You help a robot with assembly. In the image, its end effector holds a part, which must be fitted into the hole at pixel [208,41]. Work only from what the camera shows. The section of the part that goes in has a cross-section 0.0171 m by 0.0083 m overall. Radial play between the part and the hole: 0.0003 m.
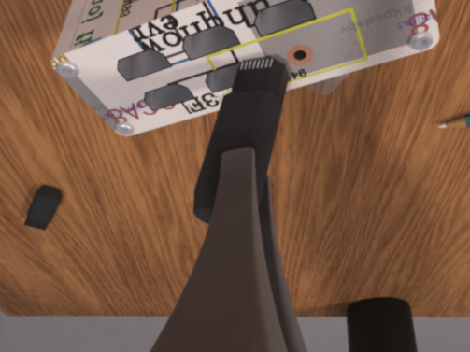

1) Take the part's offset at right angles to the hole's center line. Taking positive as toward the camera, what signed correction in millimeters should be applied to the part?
+8 mm

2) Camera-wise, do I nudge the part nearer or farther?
nearer

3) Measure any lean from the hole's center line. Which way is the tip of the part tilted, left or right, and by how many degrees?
Right, 11.2 degrees

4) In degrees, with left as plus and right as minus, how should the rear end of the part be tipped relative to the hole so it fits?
-11.2°

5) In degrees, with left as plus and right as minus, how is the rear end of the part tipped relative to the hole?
+11.2°

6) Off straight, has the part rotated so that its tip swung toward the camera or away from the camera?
Toward the camera

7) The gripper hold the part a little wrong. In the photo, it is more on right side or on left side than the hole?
Right side

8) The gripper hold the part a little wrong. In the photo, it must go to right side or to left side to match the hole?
Left side

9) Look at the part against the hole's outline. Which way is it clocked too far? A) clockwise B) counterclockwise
A

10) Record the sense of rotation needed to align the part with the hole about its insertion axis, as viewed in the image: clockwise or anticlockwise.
anticlockwise
